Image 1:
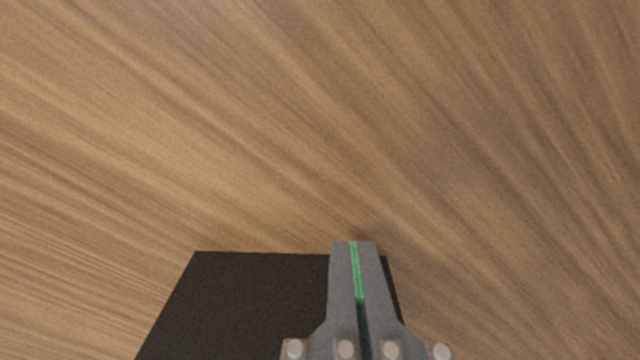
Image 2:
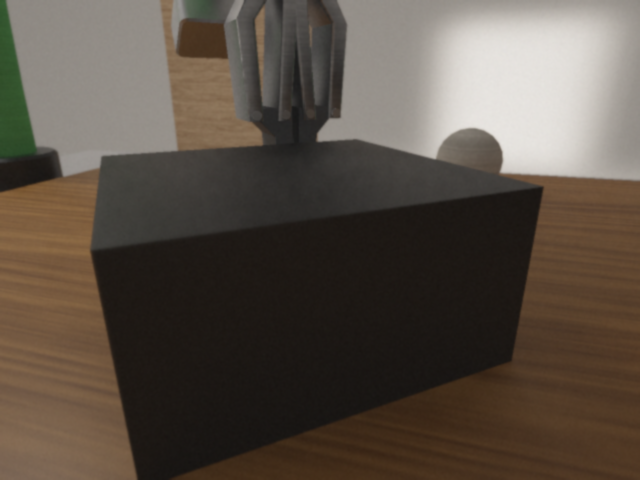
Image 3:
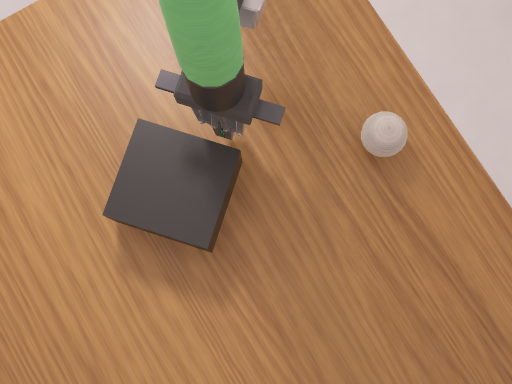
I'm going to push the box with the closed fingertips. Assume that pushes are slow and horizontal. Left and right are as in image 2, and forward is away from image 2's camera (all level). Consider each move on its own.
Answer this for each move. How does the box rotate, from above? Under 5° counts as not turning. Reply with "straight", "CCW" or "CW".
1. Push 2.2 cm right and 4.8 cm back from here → CW
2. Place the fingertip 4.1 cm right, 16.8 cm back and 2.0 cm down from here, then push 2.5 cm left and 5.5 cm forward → straight
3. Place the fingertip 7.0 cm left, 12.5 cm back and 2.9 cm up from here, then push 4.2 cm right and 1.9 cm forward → straight
